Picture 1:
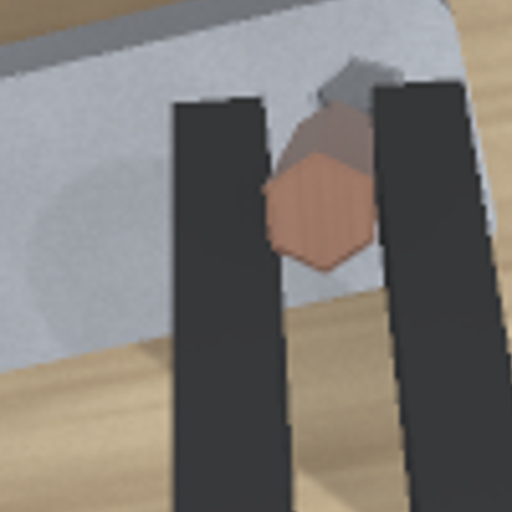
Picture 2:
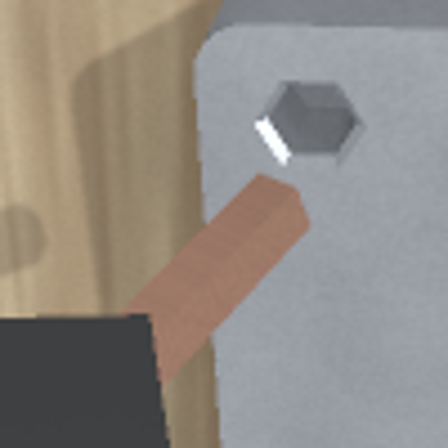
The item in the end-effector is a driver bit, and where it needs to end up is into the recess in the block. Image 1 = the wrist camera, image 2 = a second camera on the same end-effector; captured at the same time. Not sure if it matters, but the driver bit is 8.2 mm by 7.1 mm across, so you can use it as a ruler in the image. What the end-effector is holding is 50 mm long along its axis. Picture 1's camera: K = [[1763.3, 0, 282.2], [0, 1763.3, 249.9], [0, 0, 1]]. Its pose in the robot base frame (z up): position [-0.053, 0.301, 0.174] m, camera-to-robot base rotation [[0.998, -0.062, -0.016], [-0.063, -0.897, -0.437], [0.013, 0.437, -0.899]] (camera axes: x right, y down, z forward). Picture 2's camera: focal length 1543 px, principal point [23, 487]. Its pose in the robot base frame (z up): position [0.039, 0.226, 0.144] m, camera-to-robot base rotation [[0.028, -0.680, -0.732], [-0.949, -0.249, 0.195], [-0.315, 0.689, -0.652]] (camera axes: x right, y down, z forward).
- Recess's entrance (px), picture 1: [360, 106]
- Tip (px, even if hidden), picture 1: [338, 142]
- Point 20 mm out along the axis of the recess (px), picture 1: [372, 188]
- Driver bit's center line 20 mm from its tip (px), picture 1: [332, 165]
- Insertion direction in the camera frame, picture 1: [-0.01, -0.44, 0.90]
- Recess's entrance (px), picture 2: [309, 126]
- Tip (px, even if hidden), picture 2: [275, 207]
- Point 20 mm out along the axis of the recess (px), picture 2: [267, 244]
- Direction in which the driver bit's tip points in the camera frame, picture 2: [0.58, -0.62, 0.53]
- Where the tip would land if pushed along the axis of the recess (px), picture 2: [298, 146]
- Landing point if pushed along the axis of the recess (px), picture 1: [333, 101]
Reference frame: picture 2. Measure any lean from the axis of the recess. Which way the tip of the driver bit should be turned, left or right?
It should be turned to the left.
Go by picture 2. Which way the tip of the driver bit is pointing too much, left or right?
It points too much to the right.
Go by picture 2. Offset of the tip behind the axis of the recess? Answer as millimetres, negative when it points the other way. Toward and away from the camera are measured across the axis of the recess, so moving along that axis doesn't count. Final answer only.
+2.7
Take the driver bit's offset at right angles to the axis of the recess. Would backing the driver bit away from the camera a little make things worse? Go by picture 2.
Yes
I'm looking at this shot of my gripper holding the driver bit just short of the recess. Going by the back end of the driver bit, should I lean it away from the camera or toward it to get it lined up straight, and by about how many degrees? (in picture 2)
Toward the camera, 5°
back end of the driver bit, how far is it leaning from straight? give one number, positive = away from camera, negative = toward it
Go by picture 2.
+5°
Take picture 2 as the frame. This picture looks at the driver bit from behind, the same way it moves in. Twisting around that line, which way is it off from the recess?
Clockwise.
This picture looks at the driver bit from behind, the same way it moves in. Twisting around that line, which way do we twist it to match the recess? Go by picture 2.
Counterclockwise.
